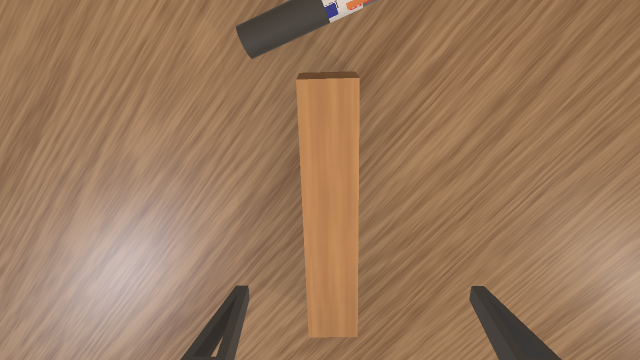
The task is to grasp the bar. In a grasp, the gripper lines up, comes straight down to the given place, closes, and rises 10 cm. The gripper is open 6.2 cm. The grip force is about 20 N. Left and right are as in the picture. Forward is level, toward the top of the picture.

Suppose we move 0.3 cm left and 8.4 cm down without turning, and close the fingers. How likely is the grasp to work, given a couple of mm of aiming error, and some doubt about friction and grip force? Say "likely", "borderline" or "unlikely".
borderline

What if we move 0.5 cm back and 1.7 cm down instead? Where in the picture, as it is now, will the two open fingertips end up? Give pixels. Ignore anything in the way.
[259, 270] and [449, 271]

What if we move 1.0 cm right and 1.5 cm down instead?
[289, 262] and [486, 262]

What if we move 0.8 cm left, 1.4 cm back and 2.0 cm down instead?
[238, 289] and [420, 289]

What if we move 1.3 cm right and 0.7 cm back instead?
[296, 313] and [512, 313]

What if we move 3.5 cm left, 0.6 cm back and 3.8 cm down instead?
[176, 240] and [340, 240]

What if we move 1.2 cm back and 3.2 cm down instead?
[266, 263] and [435, 264]

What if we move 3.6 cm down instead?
[266, 230] and [435, 230]
